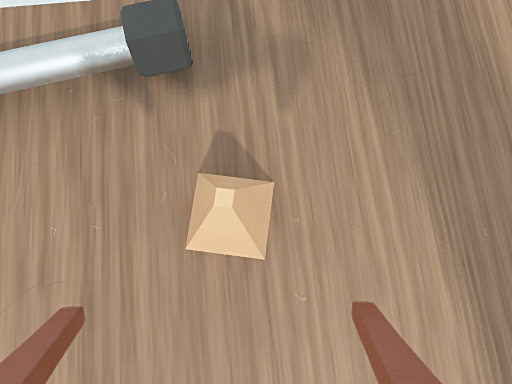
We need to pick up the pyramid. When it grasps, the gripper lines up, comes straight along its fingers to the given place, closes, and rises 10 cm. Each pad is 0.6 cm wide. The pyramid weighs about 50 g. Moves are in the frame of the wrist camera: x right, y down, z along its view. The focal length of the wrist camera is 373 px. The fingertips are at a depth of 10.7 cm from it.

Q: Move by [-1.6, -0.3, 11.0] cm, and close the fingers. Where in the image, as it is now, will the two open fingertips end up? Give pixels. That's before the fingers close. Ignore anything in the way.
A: [144, 246] and [276, 244]

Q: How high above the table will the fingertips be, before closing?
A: 1.8 cm

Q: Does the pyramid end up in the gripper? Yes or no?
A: No

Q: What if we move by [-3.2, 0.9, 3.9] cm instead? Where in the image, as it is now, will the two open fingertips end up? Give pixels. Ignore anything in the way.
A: [47, 304] and [244, 300]

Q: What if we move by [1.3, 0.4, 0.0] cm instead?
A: [128, 329] and [395, 324]

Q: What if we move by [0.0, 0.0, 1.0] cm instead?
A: [98, 303] and [343, 299]
